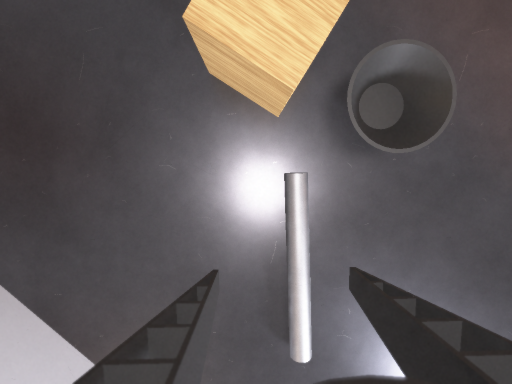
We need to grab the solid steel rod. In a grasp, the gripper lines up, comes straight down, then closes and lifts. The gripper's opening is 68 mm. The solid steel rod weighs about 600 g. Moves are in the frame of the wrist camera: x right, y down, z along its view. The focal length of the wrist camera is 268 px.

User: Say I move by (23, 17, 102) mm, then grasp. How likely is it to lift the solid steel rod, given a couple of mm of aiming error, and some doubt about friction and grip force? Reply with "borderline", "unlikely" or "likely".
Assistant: unlikely
